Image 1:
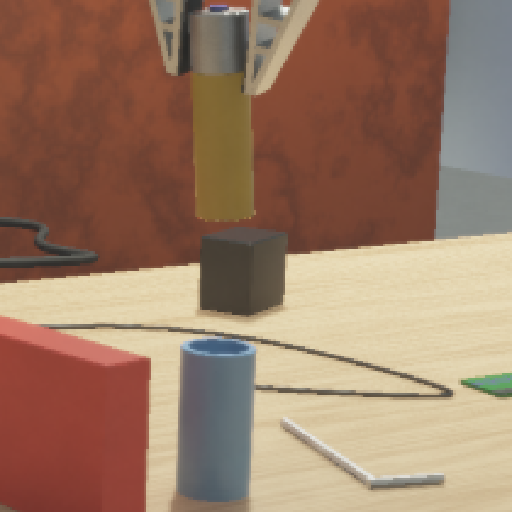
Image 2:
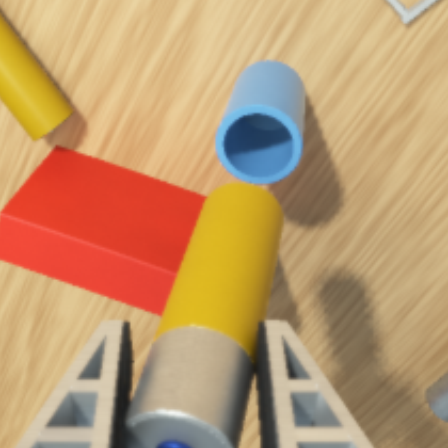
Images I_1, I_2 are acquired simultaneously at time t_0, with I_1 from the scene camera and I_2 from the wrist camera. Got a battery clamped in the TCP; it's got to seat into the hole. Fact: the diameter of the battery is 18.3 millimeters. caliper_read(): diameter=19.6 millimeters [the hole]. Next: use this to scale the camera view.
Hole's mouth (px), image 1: (218, 346)
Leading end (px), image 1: (225, 215)
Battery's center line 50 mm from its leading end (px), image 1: (220, 59)
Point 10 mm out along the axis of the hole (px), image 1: (219, 316)
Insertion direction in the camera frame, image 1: [-0.03, 0.99, 0.17]
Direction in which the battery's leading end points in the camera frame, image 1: [0.05, 0.98, 0.21]
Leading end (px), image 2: (243, 216)
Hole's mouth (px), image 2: (258, 146)
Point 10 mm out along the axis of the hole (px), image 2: (255, 160)
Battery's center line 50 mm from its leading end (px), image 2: (196, 380)
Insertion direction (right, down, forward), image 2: [0.17, -0.67, 0.73]
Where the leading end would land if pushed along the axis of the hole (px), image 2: (259, 144)
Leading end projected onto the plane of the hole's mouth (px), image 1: (219, 346)
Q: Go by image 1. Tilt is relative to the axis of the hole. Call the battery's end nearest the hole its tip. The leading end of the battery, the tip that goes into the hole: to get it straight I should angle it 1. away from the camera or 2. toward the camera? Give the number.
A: 2
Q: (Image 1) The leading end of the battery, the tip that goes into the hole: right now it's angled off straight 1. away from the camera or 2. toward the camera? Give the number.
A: 1
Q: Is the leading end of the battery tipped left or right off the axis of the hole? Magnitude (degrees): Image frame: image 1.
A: Right, 4°
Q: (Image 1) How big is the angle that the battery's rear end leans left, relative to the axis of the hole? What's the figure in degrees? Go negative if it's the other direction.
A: +4
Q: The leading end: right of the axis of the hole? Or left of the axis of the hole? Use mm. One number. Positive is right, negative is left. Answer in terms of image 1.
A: +0.3
